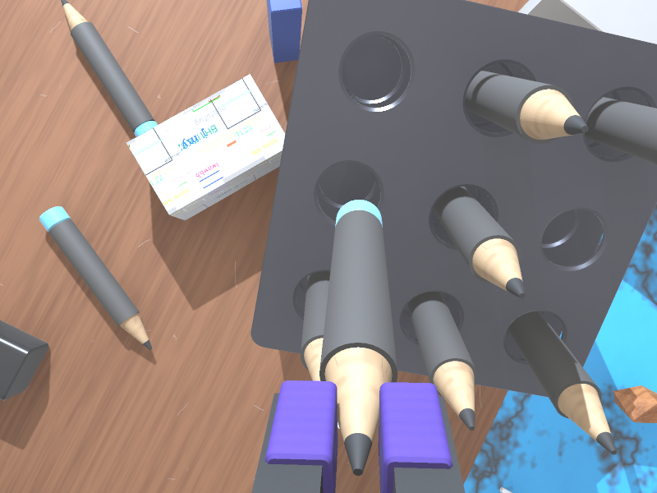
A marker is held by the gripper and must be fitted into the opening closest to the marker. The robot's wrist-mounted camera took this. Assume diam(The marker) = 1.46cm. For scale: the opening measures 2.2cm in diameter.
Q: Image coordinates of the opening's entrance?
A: (349, 195)
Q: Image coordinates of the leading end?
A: (358, 220)
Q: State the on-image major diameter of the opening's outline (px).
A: 64
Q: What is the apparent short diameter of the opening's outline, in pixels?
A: 62
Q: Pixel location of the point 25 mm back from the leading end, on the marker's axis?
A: (358, 253)
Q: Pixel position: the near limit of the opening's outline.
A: (344, 163)
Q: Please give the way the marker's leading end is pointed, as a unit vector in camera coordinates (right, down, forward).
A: [0.05, -0.42, 0.91]
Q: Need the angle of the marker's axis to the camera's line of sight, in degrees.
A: 22
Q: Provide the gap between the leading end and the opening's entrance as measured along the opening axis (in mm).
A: 13.2
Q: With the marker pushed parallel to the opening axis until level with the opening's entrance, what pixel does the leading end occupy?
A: (356, 207)
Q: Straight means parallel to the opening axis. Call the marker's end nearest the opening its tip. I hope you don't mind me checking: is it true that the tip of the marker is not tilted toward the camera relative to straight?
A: No
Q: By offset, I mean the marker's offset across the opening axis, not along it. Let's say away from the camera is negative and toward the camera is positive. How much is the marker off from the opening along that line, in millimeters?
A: -4.9 mm
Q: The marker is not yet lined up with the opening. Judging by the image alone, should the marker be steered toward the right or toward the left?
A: Toward the left
